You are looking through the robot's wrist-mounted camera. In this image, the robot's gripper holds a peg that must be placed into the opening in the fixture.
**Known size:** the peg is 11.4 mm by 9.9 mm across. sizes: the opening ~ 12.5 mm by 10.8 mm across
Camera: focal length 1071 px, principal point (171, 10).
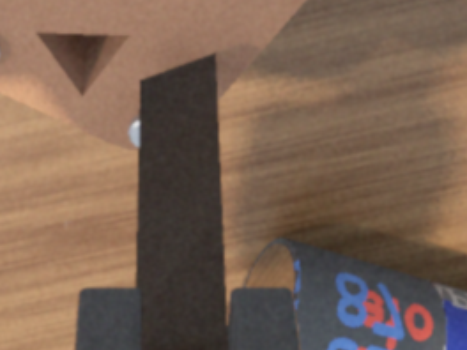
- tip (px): (189, 80)
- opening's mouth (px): (82, 55)
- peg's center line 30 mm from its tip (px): (193, 281)
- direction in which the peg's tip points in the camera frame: [0.00, -0.72, 0.69]
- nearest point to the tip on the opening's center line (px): (81, 68)
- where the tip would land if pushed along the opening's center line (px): (188, 67)
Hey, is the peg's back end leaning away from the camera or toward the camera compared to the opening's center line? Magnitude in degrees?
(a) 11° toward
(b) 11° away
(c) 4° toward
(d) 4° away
b
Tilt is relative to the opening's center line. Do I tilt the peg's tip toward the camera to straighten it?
No.
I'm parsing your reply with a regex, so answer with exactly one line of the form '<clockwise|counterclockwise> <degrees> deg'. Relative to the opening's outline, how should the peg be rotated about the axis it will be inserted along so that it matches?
clockwise 32 deg
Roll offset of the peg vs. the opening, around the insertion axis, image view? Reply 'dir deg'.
ccw 32
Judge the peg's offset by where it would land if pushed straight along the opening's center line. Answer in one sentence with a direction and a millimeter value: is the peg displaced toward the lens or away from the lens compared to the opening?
It is displaced 2 mm away from the lens.
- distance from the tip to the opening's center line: 14 mm
